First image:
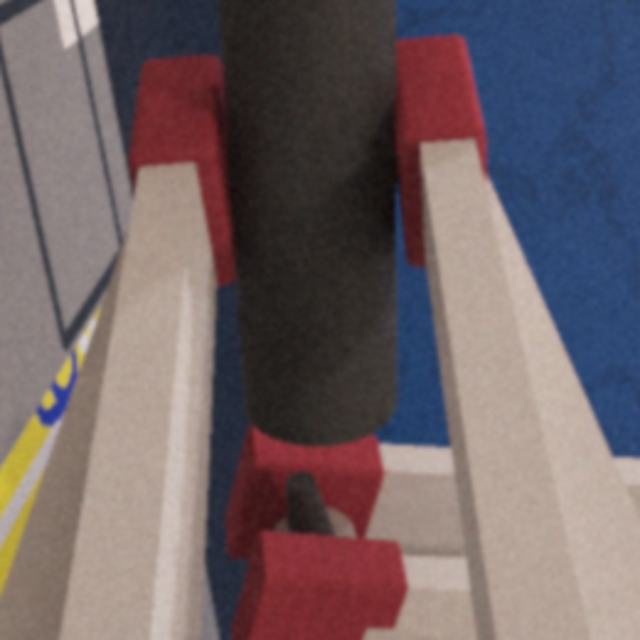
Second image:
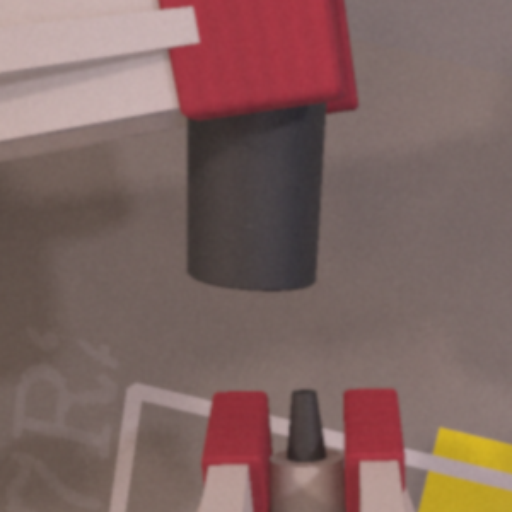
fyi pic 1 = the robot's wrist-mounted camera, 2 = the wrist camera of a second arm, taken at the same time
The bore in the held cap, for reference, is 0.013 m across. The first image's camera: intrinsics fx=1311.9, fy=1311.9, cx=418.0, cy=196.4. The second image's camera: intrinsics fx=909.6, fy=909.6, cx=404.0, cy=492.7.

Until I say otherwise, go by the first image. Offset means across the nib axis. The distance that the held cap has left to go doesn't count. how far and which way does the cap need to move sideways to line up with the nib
4 mm left
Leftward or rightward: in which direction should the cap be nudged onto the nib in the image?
Leftward
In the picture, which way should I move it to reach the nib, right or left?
left
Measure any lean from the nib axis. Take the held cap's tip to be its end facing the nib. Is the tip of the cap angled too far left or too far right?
Too far left
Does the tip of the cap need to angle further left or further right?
Further right
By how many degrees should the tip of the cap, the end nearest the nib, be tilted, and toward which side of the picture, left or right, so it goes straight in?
7.0° to the right
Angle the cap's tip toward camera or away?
away
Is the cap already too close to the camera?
Yes
